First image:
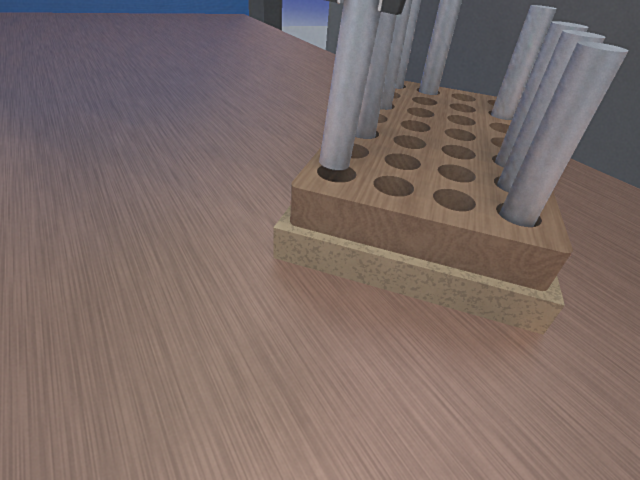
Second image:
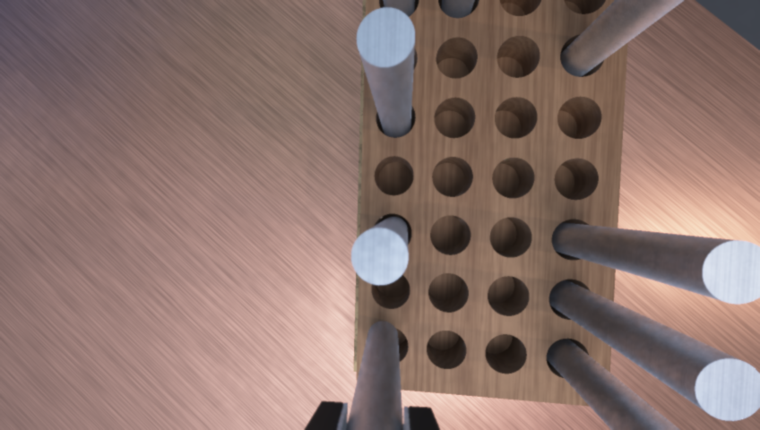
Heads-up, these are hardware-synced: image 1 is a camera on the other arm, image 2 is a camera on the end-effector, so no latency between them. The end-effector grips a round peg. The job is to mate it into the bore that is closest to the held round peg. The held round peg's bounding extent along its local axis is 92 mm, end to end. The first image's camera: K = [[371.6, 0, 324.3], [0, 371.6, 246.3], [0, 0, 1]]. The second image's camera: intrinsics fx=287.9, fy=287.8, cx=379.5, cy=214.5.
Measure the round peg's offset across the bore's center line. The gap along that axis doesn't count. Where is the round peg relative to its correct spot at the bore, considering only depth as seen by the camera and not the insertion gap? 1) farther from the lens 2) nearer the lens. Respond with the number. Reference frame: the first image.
1
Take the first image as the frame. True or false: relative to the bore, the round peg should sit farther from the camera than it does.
False
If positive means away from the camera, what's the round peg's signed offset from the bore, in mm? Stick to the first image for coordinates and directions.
+6.3 mm
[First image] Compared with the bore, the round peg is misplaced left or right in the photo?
Left
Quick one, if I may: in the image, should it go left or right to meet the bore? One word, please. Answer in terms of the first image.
right
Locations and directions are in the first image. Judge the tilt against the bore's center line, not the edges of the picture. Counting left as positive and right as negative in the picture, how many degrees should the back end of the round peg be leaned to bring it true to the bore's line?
4°
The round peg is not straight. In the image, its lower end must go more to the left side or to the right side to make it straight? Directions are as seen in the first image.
right
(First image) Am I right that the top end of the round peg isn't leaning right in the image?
No
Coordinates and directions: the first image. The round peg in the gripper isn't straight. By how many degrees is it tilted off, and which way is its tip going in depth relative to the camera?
3°, tip toward the camera
